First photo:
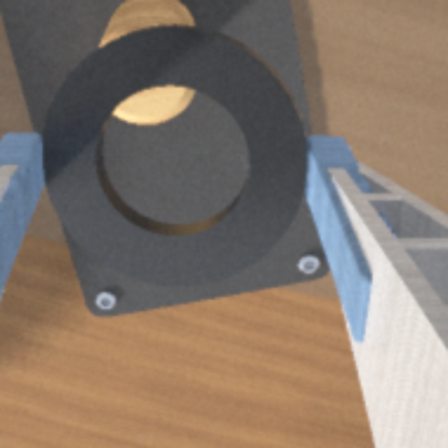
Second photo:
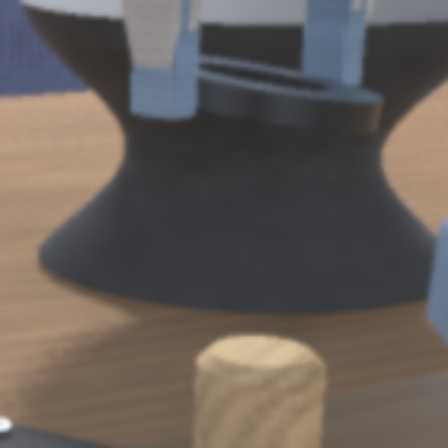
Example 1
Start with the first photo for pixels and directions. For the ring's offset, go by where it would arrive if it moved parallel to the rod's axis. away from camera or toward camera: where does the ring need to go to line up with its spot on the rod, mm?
away from camera, 1 mm
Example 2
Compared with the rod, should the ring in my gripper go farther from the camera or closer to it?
It should go farther from the camera.
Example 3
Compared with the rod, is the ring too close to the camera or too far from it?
Too close
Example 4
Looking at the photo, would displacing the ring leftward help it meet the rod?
Yes
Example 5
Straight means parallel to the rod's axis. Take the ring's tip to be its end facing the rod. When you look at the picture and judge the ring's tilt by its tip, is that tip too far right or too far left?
The tip is too far right.
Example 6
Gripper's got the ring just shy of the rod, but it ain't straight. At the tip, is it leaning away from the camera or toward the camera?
Away
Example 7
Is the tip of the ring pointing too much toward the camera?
No
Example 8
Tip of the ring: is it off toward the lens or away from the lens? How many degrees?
Away from the lens, 5.3°
